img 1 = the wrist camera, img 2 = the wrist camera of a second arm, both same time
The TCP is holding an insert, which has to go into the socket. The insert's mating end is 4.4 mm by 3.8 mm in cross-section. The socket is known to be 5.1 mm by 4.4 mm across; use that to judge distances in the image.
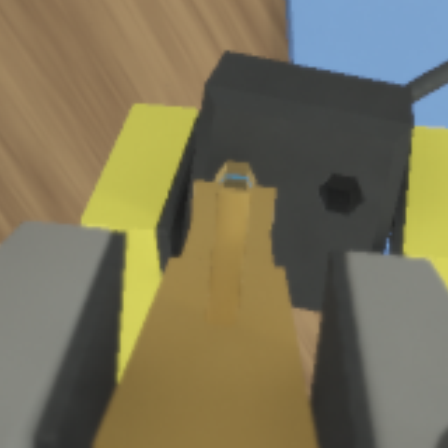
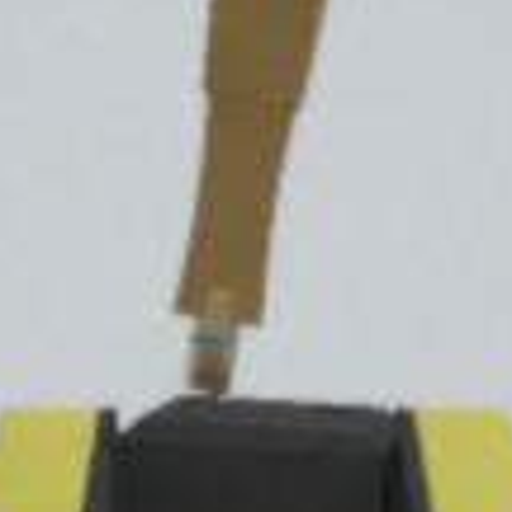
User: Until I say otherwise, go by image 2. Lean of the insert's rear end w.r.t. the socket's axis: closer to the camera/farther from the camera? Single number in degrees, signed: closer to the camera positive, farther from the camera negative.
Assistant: -2
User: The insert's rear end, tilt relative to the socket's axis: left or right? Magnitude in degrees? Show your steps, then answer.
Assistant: Tip at (206, 391)
30 mm back along its center line: (257, 75)
If it were straight, that would be at (221, 71)
The difference has a component of 35.4 px right
At about 10.75 px/mm, that's 35.4 / 10.75 = 3.3 mm
Its rear end leans asin(3.3 / 30) = 6° that way, so its tip points left
Final answer: right, 6 degrees
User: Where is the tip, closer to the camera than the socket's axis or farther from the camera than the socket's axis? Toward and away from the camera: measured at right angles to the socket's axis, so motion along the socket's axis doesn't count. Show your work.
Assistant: Image 2: tip at (206, 391), socket at (328, 411)
Image 1: tip at (236, 177), socket at (340, 195)
Let g be the gap along the axis, d the offset away from image 2's camera, and s the offset to the right in image 2
s ≈ -11.4 mm
In image 2 it looks 1.3 mm out along the axis: 0.99 g + 0.11 d = 1.3
In image 1 it looks -0.5 mm out along the axis: 0.39 g - 0.92 d - 0.04 s = -0.5
Solving: g = 1.1 mm, d = 1.5 mm
Final answer: farther
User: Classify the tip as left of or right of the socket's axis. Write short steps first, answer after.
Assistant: Tip at (206, 391), socket at (328, 411)
Gap along the axis ≈ 1.2 mm
Pushed straight in, it lands at (205, 403)
Its miss has a component of 123.2 px left
Scale that way ≈ 10.82 px/mm
Offset = 123.2 / 10.82 = 11.4 mm
Final answer: left
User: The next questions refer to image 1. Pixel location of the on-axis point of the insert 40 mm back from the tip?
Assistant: (215, 381)
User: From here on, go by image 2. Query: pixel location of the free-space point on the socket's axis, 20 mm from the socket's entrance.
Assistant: (338, 195)
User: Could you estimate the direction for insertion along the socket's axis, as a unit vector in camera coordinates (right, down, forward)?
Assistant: [-0.05, 1.00, 0.01]
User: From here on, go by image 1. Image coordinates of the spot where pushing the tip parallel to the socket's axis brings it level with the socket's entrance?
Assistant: (237, 173)
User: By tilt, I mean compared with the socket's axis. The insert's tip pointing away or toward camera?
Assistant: away
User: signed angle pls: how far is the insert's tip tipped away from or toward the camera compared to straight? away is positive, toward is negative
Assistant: +3°
